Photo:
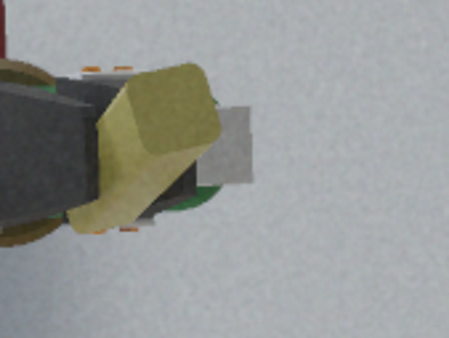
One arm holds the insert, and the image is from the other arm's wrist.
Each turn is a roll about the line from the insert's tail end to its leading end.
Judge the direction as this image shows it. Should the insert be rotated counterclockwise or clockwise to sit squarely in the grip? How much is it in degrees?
Clockwise, 11°
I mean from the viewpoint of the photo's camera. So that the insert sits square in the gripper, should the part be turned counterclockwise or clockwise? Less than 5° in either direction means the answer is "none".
Clockwise
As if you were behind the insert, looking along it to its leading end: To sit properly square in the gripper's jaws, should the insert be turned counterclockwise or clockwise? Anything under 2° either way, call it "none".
Counterclockwise
